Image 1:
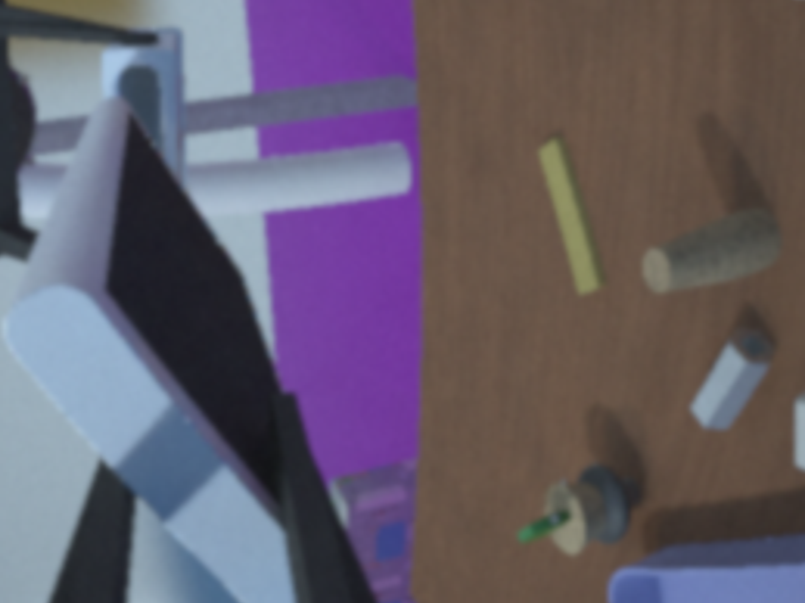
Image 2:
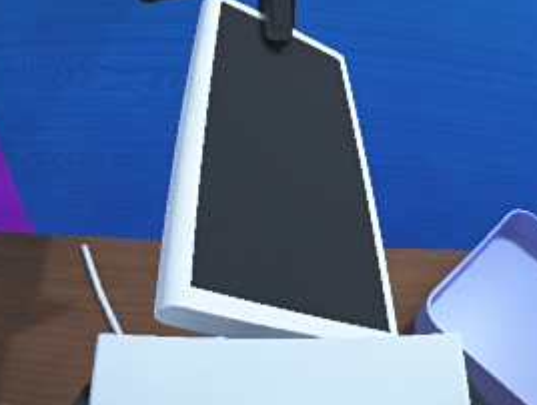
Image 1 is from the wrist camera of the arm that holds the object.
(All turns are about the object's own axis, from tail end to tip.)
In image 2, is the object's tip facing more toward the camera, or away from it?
toward

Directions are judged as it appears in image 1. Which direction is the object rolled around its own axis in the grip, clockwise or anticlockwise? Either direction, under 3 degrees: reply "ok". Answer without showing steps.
anticlockwise

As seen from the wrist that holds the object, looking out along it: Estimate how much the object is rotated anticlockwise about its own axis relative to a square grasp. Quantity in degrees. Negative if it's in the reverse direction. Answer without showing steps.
32

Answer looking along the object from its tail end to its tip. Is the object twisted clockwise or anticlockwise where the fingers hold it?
anticlockwise

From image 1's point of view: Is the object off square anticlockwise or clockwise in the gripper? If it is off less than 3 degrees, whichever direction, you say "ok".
anticlockwise
